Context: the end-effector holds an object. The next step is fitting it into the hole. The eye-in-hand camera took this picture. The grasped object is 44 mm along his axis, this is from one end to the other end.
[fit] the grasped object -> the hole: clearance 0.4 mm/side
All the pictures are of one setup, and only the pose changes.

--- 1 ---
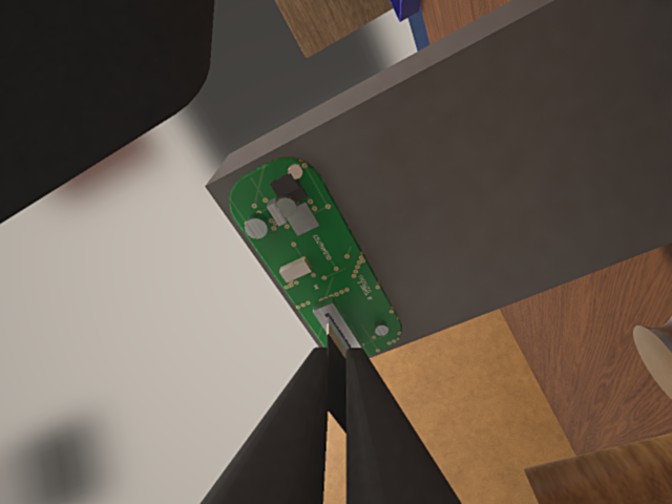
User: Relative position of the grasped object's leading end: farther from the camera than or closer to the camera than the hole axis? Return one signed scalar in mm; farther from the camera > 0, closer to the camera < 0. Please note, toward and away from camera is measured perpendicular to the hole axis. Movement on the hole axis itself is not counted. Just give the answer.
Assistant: 0
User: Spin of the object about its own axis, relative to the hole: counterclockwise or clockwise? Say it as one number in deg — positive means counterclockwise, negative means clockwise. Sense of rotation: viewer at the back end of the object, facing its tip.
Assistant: 0
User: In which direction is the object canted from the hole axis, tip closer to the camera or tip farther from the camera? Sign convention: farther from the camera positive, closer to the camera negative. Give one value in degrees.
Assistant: 0
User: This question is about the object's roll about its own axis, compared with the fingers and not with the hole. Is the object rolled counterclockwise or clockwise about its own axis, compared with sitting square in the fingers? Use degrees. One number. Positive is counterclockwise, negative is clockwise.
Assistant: 27
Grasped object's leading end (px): (339, 334)
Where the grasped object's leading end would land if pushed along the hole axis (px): (339, 332)

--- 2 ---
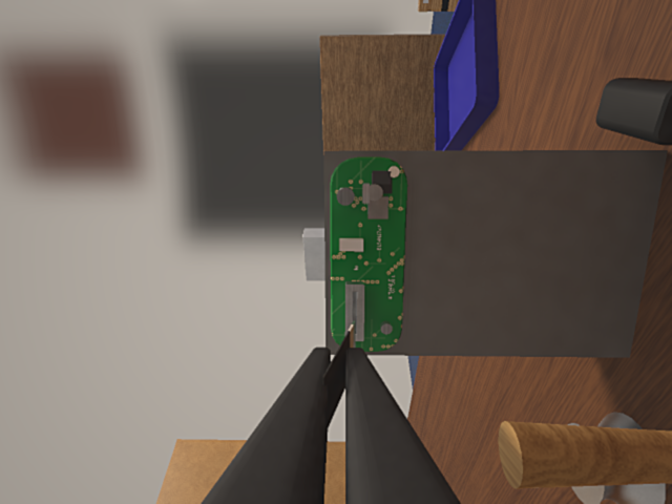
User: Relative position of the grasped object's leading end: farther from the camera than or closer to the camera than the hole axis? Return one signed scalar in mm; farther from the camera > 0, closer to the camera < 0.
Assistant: 2
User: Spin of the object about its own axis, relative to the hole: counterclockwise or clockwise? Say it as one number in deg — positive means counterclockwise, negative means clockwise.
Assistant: 0
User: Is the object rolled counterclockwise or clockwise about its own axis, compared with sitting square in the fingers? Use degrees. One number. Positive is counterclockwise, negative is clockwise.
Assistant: 0
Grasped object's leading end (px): (354, 344)
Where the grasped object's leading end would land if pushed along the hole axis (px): (353, 316)

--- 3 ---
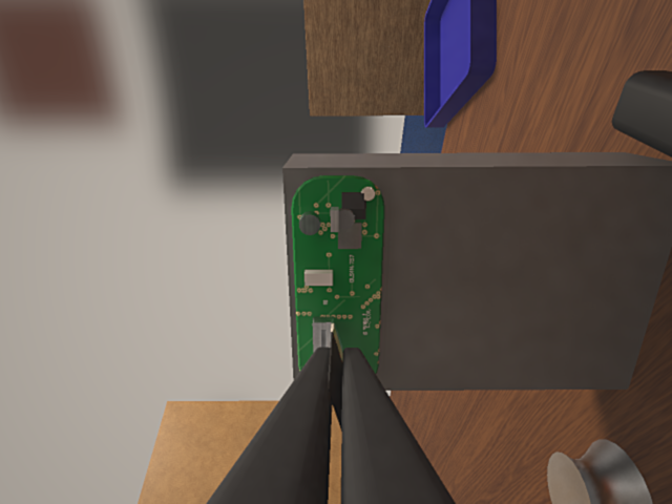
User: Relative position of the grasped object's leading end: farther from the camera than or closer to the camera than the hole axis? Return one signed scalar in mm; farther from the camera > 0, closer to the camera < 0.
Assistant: -6
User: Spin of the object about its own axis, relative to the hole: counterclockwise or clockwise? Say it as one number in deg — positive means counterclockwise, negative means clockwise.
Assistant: 15
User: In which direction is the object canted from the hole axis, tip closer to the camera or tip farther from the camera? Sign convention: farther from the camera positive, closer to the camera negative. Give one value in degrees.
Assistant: 2
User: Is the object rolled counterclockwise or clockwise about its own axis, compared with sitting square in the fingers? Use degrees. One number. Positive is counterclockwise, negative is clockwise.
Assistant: 15
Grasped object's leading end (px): (339, 340)
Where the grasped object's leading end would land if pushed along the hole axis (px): (339, 339)

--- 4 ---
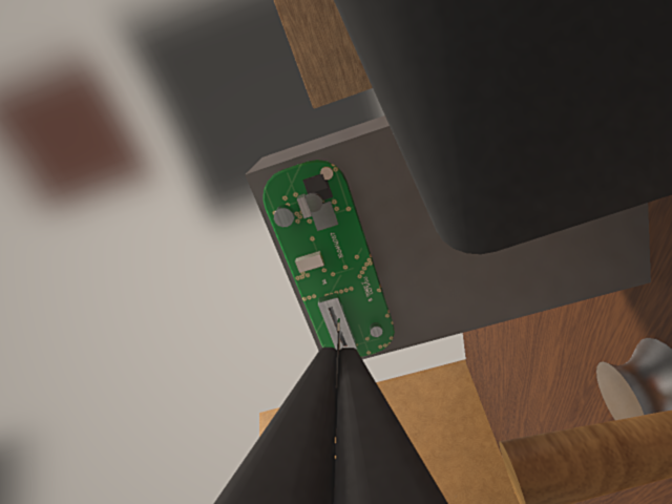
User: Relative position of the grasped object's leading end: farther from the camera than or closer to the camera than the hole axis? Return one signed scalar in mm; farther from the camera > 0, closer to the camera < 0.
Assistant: -3
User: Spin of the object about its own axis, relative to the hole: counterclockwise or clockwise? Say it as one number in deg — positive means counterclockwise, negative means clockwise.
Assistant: -18
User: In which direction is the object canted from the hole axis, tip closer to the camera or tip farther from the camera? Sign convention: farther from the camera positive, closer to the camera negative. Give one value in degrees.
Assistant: 4
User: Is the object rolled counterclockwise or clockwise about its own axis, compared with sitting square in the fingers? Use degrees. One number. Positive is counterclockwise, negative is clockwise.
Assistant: 0
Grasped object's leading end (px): (339, 340)
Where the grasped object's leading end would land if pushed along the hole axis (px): (338, 320)

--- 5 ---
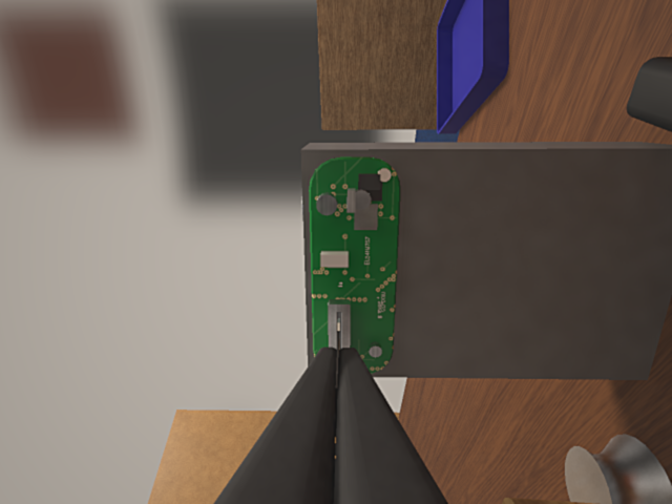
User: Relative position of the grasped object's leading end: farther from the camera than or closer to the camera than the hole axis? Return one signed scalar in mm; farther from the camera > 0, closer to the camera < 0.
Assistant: 0
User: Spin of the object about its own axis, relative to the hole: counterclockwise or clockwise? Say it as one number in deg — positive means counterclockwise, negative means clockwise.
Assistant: 0
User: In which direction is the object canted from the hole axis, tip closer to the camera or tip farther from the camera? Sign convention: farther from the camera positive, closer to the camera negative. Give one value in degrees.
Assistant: 0
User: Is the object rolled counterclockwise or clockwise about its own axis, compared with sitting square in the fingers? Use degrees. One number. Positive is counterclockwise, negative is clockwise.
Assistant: 0
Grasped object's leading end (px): (339, 340)
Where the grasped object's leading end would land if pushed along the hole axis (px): (339, 335)

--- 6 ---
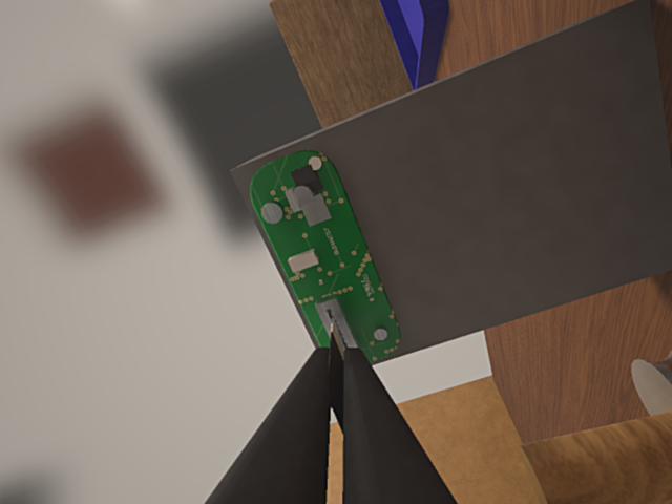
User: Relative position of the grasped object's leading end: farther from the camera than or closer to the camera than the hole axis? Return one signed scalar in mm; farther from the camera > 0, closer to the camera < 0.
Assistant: 2
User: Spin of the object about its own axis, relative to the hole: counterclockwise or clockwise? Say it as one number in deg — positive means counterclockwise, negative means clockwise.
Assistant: -3
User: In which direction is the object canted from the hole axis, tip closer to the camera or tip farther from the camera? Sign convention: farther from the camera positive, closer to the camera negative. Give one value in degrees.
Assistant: -1
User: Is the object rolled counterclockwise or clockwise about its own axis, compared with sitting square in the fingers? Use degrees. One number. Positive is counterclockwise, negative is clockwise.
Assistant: 18
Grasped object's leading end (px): (340, 339)
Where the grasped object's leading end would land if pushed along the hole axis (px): (340, 336)

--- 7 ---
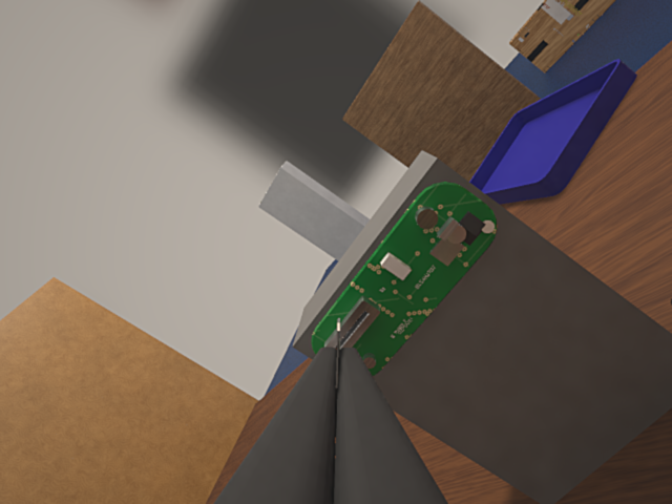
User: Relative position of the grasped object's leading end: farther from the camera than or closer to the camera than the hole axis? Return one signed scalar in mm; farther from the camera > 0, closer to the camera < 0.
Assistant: 3
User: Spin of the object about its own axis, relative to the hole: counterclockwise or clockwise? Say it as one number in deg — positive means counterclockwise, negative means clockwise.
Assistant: 35
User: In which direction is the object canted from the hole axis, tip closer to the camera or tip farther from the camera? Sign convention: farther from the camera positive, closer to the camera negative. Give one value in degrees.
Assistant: 0
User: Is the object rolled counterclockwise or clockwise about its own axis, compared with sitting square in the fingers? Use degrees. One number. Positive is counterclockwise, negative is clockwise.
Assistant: 0
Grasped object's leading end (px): (339, 340)
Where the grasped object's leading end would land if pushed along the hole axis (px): (339, 335)

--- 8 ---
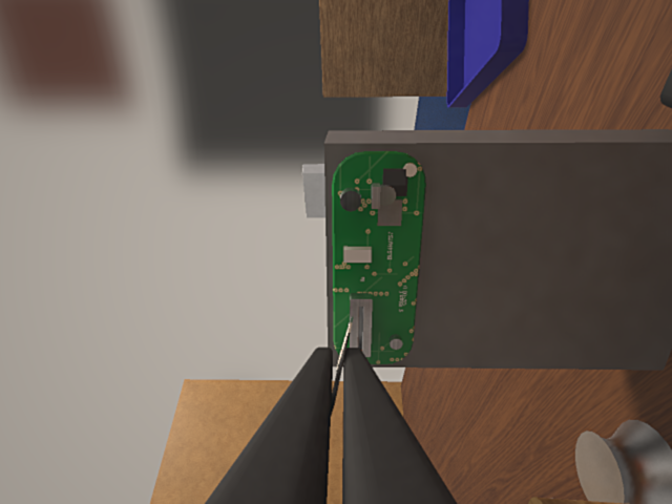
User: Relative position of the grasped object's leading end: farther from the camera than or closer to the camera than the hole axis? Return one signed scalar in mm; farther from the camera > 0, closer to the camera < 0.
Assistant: -1
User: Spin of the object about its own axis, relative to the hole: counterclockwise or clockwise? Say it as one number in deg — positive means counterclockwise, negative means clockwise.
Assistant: -13
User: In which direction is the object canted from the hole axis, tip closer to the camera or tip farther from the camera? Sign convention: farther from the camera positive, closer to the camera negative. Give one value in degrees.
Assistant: -4
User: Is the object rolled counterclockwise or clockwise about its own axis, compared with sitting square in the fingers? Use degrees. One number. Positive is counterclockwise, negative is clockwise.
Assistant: -13
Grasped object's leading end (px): (346, 336)
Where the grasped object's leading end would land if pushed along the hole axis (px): (346, 328)
